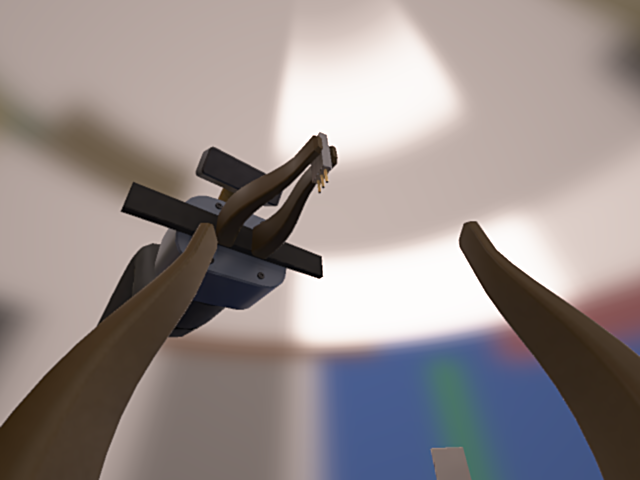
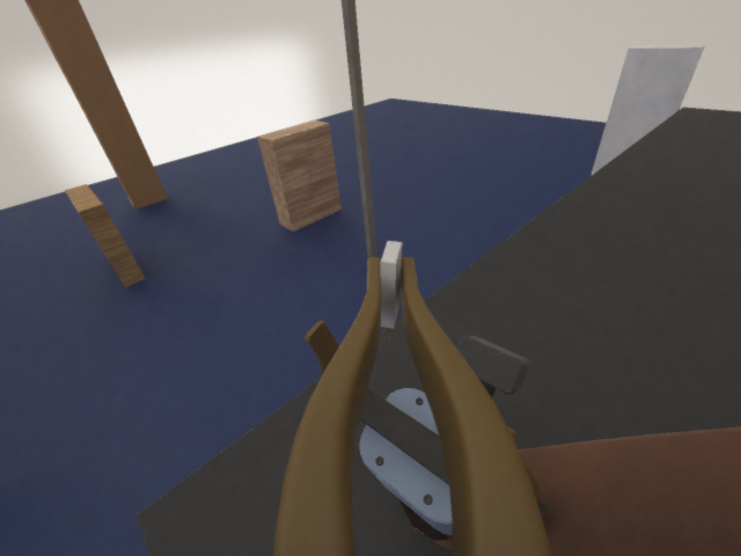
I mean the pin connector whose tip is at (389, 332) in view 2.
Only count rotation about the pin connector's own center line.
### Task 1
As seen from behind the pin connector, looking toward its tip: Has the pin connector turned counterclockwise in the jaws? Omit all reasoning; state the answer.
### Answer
No

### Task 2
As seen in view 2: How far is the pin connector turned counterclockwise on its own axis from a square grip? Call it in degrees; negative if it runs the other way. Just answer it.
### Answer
-12
